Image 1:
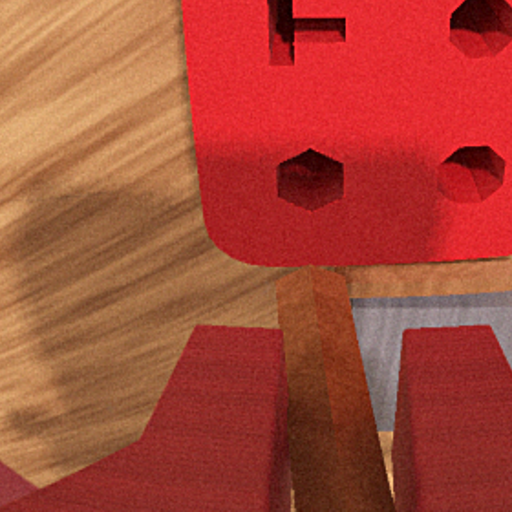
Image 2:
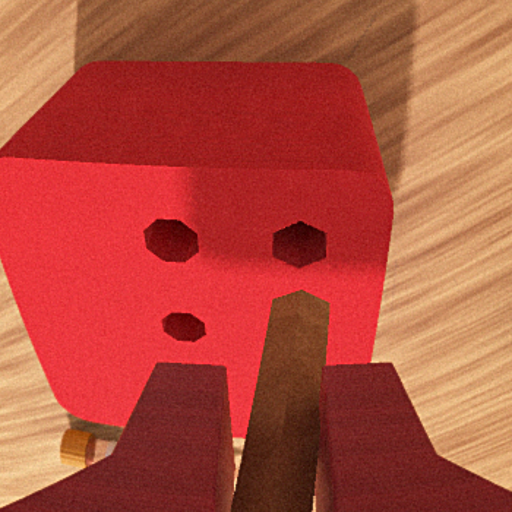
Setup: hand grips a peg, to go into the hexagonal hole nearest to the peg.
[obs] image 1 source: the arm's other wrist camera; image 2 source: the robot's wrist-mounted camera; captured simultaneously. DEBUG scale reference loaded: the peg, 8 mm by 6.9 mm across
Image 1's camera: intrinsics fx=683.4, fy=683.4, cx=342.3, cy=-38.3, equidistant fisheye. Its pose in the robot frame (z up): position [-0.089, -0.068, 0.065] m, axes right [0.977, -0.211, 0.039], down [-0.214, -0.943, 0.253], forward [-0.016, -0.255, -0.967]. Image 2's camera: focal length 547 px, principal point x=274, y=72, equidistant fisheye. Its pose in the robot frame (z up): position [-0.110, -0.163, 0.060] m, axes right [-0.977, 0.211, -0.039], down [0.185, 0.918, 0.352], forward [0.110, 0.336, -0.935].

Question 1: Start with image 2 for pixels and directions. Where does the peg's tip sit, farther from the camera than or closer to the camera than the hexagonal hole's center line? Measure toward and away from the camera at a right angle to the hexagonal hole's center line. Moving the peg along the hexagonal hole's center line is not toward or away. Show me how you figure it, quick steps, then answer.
Image 2: tip at x=301, y=311, hexagonal hole at x=299, y=246
Image 1: tip at x=310, y=291, hexagonal hole at x=310, y=181
Let g be the gap along the axis, d the offset away from image 2's camera, and s the offset to the right in image 2
s ≈ 0.2 mm
In image 2 it looks 8.2 mm out along the axis: 0.63 g + 0.78 d = 8.2
In image 1 it looks 11.6 mm out along the axis: 0.55 g - 0.84 d + 0.04 s = 11.6
Solving: g = 16.6 mm, d = -2.9 mm
Answer: Closer

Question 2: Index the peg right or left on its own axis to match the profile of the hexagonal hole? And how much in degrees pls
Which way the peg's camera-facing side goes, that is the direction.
0°

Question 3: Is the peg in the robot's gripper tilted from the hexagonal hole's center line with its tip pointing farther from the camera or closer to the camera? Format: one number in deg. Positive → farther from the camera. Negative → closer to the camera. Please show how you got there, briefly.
If it were straight, the peg would be seen about 46° from end-on
It's seen about 46° from end-on
Its rear end leans 46 - 46 = 0°
Answer: 0

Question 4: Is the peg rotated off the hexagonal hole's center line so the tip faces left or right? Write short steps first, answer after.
Tip at x=301, y=311
20 mm back along its center line: x=282, y=449
If it were straight, that would be at x=300, y=450
The difference has a component of 18.1 px left
At about 10.4 px/mm, that's 18.1 / 10.4 = 1.7 mm
Its rear end leans asin(1.7 / 20) = 5° that way, so its tip points right
Answer: Right

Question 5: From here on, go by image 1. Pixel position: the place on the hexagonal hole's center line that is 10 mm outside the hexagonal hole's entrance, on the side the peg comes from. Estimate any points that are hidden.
x=310, y=231

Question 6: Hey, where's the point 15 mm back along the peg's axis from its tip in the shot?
x=326, y=402

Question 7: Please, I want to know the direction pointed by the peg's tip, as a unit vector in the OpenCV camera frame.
[-0.13, -0.24, 0.96]

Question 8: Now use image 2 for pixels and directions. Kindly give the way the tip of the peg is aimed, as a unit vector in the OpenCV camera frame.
[0.13, -0.36, 0.93]

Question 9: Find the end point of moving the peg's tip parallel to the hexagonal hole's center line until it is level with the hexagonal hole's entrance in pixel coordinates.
x=301, y=230

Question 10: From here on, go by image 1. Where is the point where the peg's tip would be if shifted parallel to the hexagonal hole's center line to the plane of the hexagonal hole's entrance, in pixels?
x=310, y=201
